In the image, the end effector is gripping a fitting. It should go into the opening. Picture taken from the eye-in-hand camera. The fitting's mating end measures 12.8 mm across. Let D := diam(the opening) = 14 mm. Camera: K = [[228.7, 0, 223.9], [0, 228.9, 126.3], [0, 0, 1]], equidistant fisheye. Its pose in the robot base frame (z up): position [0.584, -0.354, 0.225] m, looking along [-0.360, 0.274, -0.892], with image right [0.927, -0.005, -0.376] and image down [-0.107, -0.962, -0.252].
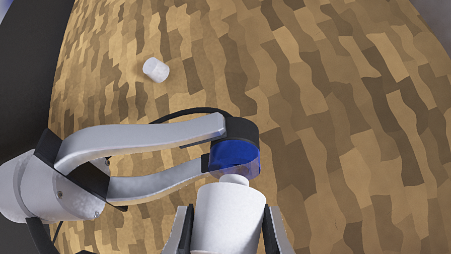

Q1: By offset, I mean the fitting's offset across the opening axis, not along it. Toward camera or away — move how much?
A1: 6 mm away from the camera.
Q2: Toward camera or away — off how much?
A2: 6 mm toward the camera.
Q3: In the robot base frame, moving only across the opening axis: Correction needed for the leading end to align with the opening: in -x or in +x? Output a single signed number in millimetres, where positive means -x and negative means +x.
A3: 2
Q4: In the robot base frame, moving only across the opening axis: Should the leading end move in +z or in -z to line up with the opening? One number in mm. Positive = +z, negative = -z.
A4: -6
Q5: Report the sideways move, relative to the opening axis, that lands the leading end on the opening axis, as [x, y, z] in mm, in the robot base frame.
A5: [-2.3, -2.5, -5.5]
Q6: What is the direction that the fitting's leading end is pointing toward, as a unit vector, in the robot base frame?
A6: [-0.01, 0.89, -0.46]
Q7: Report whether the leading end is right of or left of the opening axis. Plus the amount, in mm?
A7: 0 mm
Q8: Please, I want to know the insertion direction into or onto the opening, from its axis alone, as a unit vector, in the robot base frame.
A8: [-0.09, 0.92, -0.37]
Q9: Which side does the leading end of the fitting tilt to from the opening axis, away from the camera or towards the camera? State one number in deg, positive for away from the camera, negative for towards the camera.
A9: 3
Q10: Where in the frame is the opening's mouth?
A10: [234, 171]
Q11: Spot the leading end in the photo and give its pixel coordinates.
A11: [234, 181]
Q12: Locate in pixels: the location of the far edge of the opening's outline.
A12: [234, 177]
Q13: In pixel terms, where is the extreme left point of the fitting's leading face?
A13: [220, 179]
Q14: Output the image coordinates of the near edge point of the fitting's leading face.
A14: [234, 174]
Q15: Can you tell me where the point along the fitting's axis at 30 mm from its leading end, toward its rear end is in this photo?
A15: [223, 250]
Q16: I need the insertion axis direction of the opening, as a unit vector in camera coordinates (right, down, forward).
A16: [0.05, -0.78, 0.62]
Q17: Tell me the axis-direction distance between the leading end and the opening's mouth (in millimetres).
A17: 8 mm
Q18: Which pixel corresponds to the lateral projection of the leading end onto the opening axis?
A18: [233, 187]
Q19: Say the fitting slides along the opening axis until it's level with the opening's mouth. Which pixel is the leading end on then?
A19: [234, 164]
